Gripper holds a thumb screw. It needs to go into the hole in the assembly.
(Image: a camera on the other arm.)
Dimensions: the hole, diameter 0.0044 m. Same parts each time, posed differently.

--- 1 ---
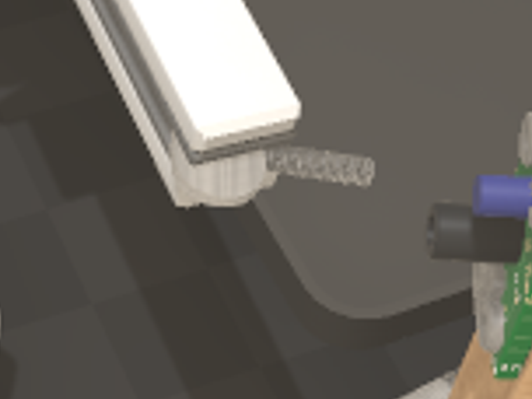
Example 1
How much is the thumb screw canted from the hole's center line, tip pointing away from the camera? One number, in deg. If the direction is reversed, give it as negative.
+7
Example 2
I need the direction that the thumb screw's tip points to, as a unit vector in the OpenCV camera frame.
[0.99, 0.14, 0.08]

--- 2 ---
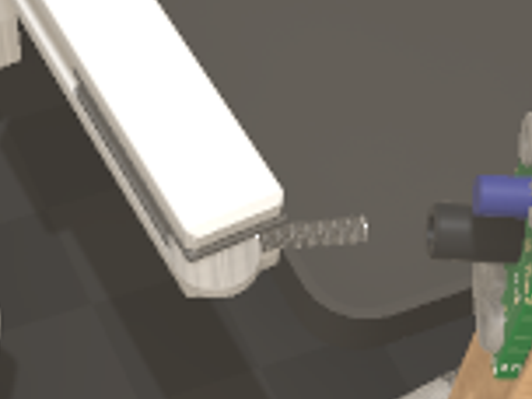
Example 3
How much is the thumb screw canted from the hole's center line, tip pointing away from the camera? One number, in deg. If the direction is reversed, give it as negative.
-4
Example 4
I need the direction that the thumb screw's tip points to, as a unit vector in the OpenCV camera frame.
[0.99, -0.08, -0.12]

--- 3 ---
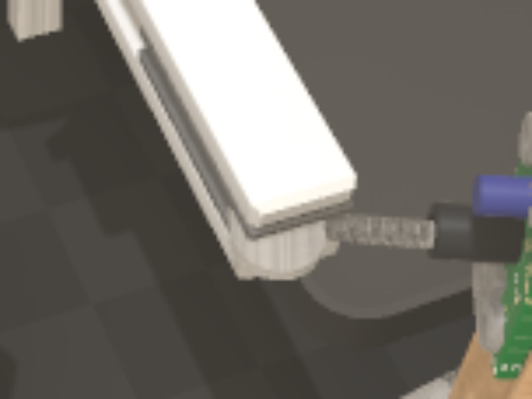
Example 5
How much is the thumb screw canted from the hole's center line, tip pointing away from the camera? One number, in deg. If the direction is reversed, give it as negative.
+2
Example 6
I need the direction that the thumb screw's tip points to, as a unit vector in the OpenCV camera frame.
[1.00, 0.08, -0.01]

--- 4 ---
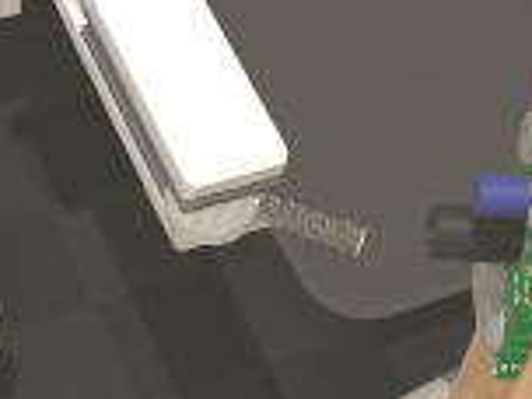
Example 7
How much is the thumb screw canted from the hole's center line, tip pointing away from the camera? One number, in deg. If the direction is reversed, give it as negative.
-13
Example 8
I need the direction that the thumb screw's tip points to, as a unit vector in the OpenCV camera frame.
[0.90, 0.35, -0.25]

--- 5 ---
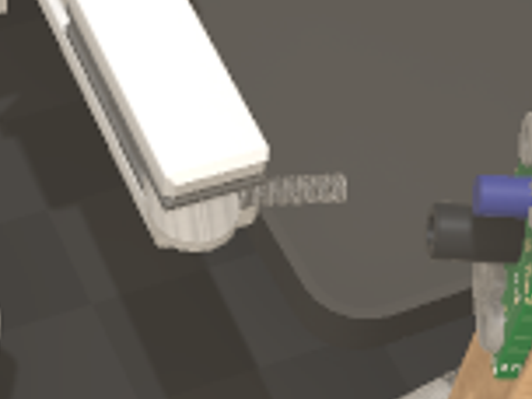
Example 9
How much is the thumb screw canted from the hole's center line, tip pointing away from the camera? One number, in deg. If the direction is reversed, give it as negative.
+4
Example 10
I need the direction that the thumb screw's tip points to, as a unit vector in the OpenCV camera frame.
[1.00, -0.05, 0.03]

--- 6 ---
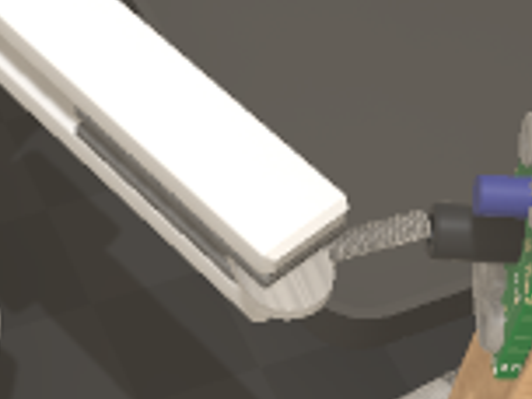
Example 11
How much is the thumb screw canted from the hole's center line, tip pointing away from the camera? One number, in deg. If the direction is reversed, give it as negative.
+10
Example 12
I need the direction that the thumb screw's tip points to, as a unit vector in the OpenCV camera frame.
[0.96, -0.24, 0.12]

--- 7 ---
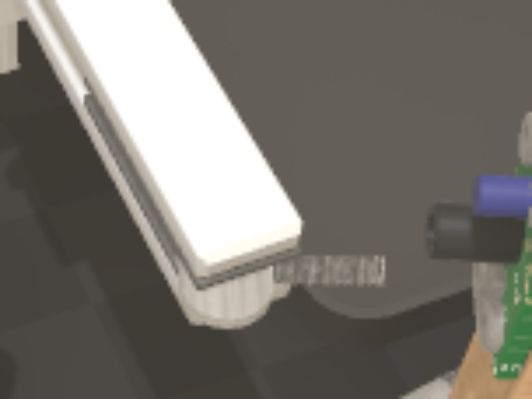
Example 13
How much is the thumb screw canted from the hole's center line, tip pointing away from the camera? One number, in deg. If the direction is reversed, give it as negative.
0
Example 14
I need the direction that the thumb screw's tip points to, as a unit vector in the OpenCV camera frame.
[1.00, 0.01, -0.05]

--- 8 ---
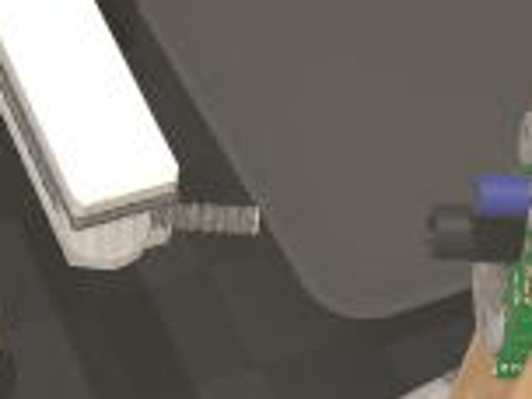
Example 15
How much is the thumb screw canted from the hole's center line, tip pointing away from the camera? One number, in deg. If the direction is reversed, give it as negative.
0
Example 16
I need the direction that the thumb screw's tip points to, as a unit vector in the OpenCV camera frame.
[1.00, 0.06, -0.04]
